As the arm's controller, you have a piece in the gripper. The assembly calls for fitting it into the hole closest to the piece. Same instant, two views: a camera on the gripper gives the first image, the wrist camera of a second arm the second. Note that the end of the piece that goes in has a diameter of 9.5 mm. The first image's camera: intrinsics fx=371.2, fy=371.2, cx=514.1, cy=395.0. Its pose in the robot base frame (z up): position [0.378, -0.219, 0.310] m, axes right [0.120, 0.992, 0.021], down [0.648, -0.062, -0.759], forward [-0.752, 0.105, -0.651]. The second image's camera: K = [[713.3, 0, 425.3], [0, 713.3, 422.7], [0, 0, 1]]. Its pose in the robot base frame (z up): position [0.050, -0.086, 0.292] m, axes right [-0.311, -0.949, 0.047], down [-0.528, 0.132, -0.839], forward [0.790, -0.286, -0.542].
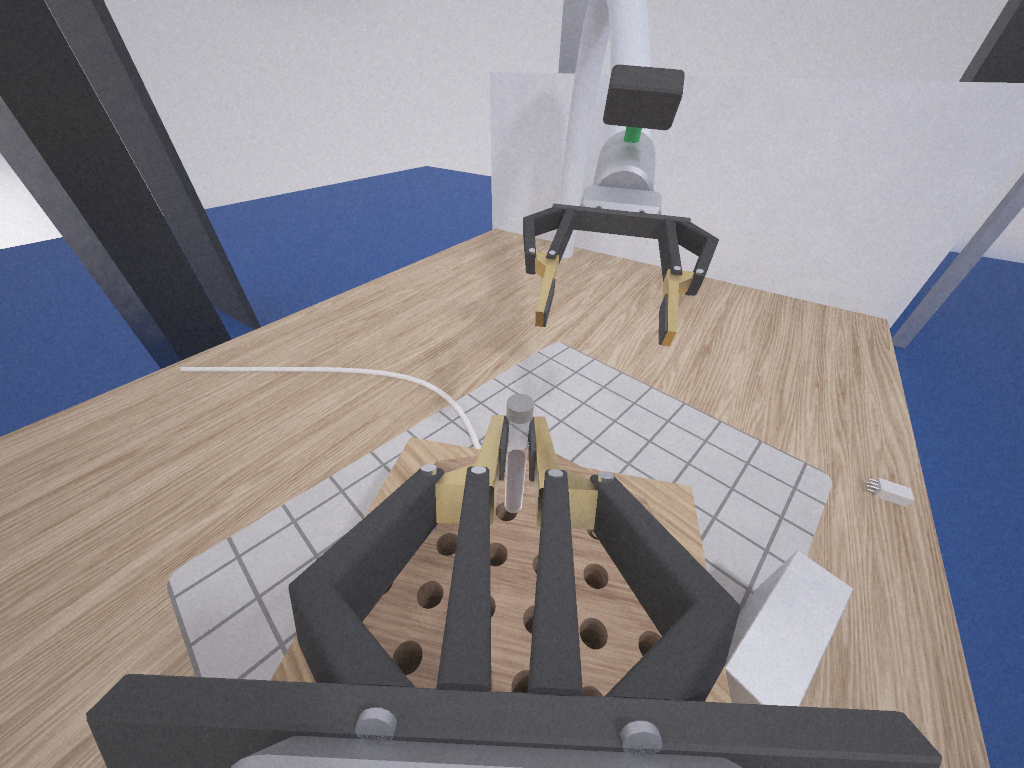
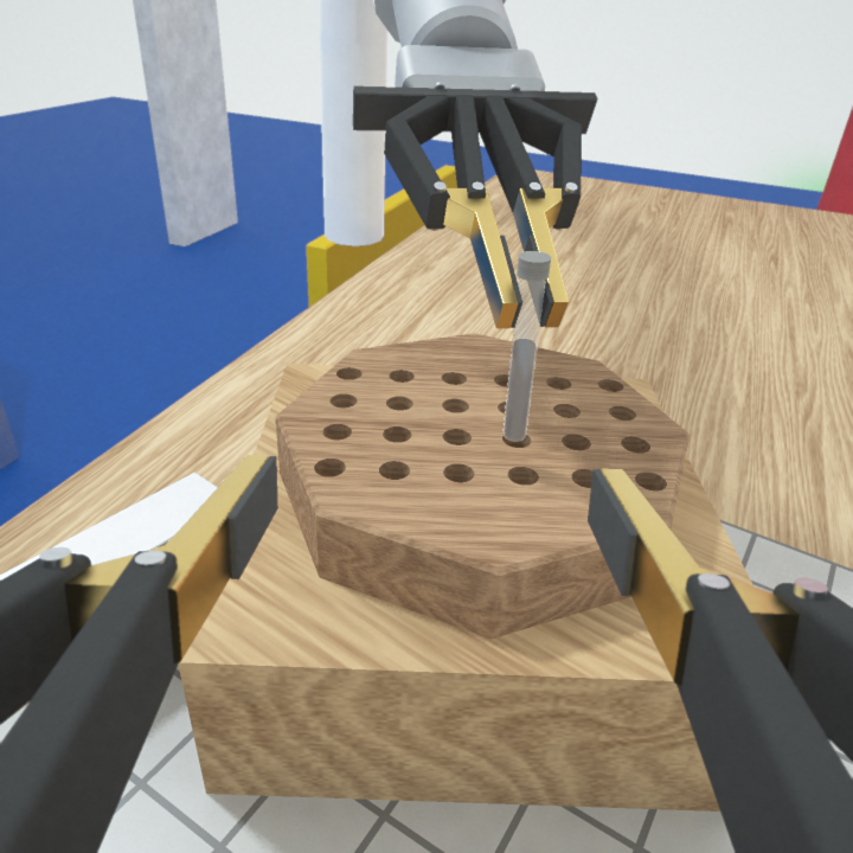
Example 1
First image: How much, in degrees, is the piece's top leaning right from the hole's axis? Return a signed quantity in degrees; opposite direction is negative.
1

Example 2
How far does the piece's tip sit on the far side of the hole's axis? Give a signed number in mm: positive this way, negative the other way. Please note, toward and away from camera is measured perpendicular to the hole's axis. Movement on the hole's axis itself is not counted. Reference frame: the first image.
-7

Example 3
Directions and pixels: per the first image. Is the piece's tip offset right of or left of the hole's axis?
Right
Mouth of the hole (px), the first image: (506, 511)
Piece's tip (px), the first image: (513, 506)
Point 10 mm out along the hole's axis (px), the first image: (506, 501)
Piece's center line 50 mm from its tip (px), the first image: (517, 444)
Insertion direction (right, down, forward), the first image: [-0.02, 0.76, 0.65]
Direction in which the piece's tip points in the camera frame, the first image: [-0.04, 0.76, 0.65]
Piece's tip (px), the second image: (514, 435)
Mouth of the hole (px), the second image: (523, 475)
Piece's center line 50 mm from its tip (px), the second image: (527, 323)
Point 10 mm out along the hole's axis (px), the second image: (526, 455)
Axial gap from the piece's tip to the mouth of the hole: 16 mm
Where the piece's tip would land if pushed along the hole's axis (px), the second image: (510, 466)
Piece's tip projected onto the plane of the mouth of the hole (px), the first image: (512, 521)
